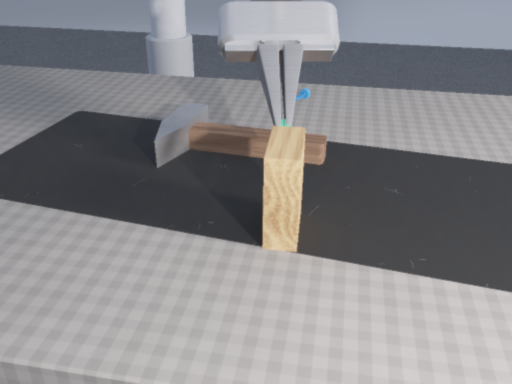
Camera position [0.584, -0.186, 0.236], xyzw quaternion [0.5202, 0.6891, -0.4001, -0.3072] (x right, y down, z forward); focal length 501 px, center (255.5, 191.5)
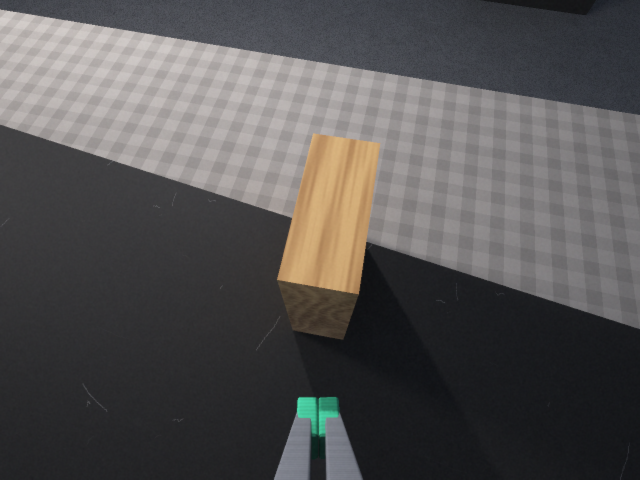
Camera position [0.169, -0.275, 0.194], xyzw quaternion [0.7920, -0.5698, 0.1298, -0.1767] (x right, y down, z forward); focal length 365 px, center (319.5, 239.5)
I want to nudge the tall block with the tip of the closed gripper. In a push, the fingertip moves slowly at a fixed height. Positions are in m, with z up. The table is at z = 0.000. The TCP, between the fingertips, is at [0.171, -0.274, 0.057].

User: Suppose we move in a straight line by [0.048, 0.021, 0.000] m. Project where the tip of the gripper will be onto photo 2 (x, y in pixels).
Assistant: [307, 265]

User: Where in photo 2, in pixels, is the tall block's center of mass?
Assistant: [330, 250]

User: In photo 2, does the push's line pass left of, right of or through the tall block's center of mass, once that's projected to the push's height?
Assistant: Left of it

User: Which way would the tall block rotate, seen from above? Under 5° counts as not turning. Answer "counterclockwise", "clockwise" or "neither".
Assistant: clockwise
